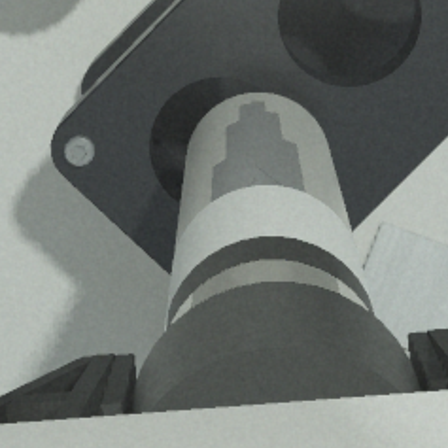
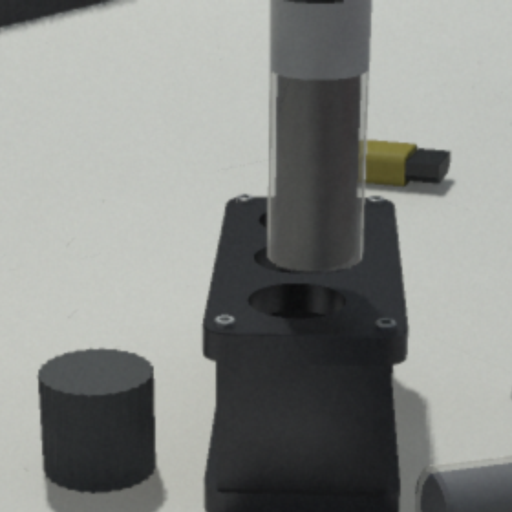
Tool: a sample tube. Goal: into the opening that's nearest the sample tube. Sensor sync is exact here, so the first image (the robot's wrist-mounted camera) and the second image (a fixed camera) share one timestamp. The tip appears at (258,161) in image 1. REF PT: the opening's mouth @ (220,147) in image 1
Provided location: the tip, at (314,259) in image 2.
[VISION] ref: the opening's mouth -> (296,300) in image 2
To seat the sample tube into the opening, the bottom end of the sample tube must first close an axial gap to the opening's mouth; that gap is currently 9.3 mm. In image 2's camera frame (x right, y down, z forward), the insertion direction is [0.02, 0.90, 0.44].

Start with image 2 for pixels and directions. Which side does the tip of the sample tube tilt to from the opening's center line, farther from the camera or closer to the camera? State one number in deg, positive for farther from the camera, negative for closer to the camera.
0.0

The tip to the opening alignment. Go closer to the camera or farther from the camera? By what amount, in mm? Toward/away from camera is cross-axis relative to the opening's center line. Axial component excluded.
4.5 mm closer

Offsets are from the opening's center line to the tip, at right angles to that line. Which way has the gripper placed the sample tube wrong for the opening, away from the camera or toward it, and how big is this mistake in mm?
Away from the camera, 4.5 mm.

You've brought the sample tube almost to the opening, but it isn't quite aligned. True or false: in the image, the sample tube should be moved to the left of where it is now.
True

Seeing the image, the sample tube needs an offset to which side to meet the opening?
The left

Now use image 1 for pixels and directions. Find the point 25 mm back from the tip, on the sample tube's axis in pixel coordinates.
(261,214)

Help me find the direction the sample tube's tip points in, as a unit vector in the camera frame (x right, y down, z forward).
[-0.02, -0.10, 1.00]

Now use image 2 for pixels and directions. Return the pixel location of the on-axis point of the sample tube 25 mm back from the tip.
(317,161)

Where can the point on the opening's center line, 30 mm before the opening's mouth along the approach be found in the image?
(299,183)

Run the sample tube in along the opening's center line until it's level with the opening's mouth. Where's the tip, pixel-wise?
(314,294)

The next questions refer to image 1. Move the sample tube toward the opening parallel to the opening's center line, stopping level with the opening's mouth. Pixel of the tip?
(256,144)
